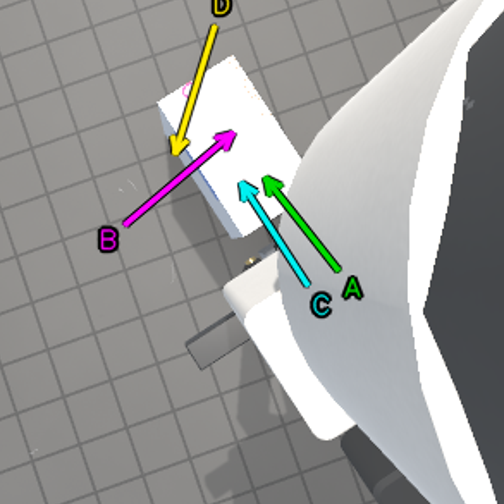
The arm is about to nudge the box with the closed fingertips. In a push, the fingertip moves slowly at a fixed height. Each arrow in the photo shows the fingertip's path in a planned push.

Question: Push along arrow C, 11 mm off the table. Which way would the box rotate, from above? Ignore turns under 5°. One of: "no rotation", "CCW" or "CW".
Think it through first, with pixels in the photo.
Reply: The push goes from [307, 284] to [242, 184].
In the photo, it goes mostly up.
The center of mass is at [232, 157]. Projected to the push's height, it's at [229, 164].
The push's line passes through the center of mass.
Pushing up, through the center of mass, slides it with almost no turn.
Answer: no rotation
